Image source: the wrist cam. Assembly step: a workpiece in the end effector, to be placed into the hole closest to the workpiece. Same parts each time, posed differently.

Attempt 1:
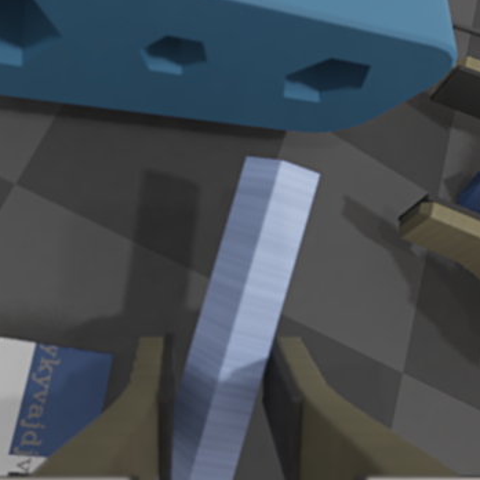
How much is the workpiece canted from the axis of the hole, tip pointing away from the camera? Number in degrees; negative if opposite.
-4
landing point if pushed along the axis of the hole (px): [275, 84]
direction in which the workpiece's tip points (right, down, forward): [0.29, -0.96, 0.04]

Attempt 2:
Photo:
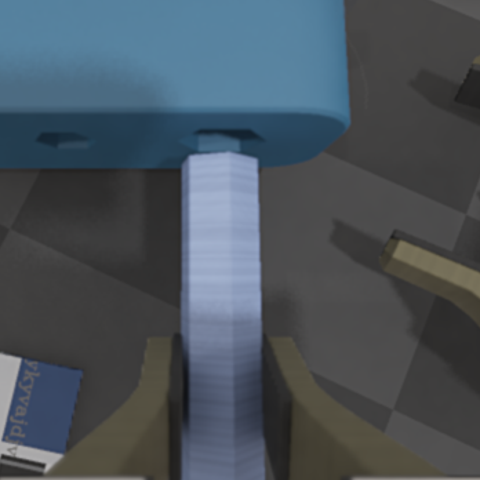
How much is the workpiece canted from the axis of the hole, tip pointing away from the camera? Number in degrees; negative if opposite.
0
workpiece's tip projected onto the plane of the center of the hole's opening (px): [218, 141]
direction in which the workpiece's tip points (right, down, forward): [0.00, -0.99, 0.14]

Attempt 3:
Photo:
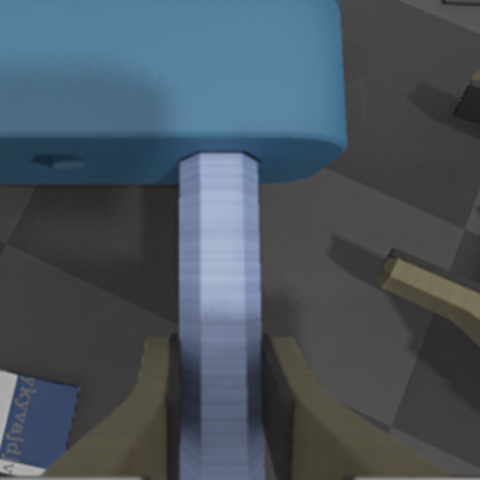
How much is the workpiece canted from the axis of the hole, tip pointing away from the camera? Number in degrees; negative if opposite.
0
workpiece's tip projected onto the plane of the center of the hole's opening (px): [218, 161]
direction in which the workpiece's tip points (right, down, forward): [0.00, -0.99, 0.14]

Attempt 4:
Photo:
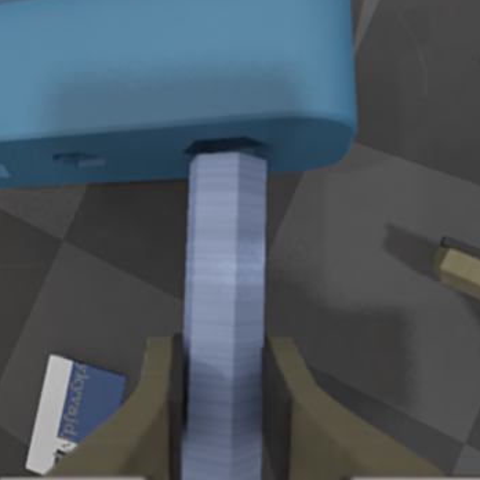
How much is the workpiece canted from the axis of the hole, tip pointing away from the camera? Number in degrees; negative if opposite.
0
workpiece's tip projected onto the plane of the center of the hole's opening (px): [227, 153]
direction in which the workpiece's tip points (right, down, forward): [0.04, -0.99, 0.13]

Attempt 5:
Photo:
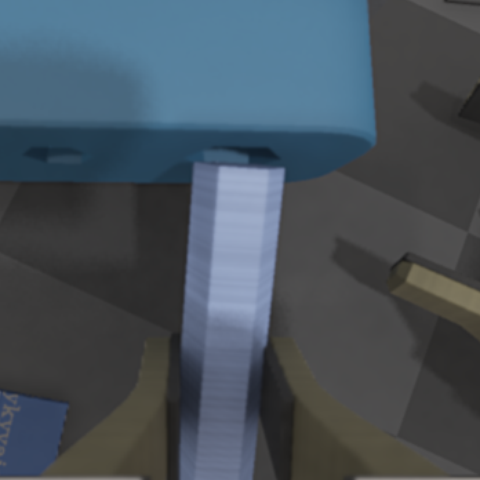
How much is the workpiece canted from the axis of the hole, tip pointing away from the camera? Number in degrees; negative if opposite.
-17
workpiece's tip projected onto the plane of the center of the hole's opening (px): [239, 151]
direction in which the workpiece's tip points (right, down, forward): [0.07, -0.98, -0.17]

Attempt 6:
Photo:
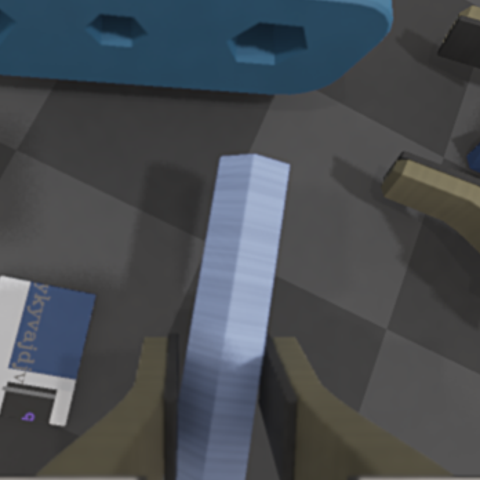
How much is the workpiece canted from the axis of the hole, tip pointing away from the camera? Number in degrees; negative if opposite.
3
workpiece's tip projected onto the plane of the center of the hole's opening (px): [251, 49]
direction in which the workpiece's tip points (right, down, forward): [0.18, -0.97, 0.19]

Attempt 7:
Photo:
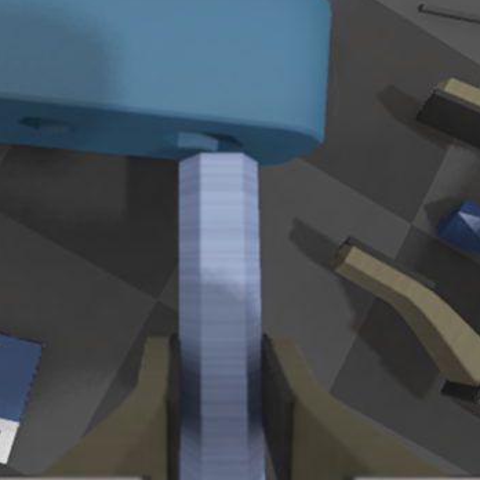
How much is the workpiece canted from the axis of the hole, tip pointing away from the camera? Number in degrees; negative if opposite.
3
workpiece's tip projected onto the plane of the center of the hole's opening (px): [220, 138]
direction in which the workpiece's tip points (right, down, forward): [0.00, -0.99, 0.14]

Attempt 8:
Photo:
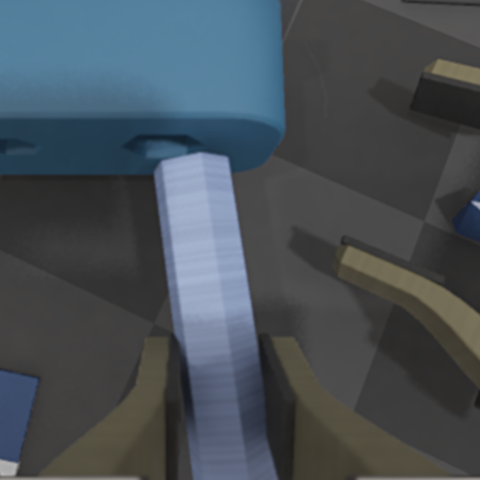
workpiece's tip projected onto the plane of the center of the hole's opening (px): [190, 146]
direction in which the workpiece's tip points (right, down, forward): [-0.13, -0.98, 0.16]
